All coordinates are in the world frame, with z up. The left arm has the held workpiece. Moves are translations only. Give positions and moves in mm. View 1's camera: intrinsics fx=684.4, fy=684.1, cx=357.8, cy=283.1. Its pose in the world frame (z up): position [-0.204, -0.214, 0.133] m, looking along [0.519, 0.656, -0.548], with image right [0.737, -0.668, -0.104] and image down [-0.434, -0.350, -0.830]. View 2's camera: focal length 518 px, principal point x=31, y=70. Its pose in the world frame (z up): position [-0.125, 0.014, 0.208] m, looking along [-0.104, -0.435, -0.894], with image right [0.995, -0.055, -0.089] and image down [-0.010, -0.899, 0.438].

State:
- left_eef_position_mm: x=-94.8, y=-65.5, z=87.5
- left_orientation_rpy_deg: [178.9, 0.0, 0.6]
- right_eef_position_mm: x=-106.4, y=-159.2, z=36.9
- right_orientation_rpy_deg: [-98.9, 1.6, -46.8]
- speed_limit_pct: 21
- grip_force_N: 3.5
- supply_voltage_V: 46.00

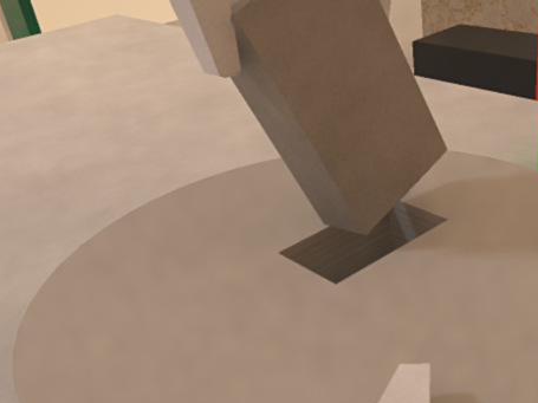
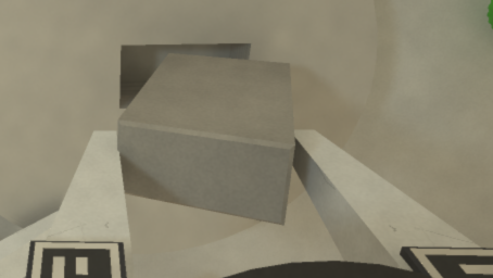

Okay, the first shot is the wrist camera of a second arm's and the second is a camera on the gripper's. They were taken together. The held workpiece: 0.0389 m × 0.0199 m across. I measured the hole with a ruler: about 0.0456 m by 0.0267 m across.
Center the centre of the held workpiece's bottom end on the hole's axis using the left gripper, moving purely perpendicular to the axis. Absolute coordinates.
x=-107.3, y=-67.5, z=87.5
